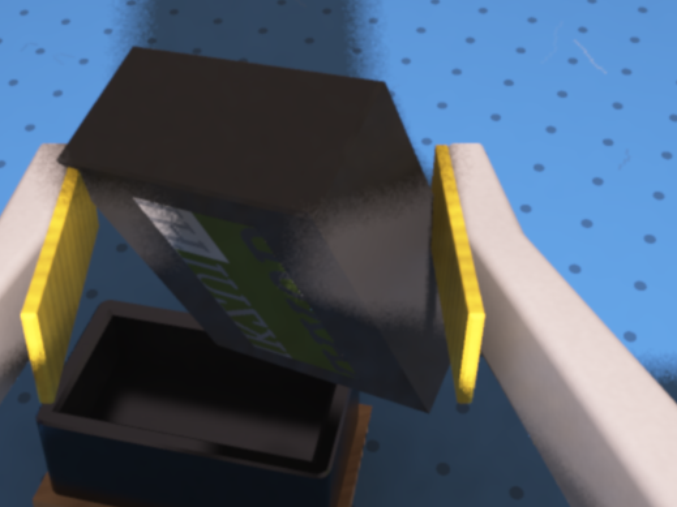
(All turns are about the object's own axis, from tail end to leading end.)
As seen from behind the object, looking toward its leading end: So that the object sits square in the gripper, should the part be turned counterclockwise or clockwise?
counterclockwise

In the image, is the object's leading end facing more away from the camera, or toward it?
away

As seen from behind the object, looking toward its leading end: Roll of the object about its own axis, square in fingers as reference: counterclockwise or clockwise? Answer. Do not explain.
clockwise

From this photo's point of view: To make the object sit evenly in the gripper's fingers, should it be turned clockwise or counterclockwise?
counterclockwise
